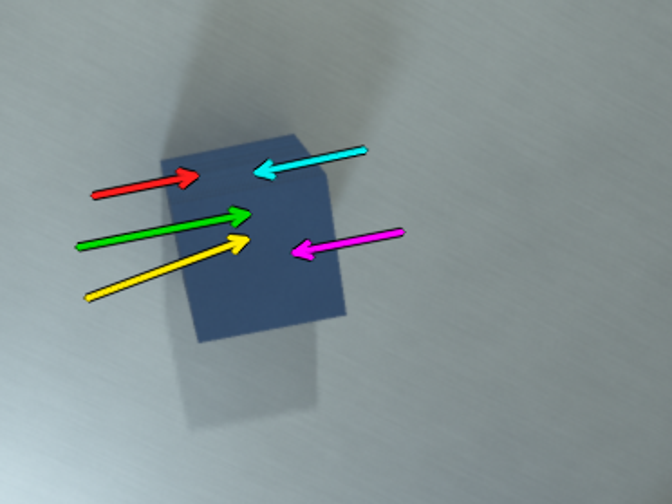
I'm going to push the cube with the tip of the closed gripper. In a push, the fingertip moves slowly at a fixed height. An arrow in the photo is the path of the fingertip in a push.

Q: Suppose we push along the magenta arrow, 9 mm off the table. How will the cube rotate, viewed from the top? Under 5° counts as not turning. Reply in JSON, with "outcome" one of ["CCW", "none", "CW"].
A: {"outcome": "CW"}
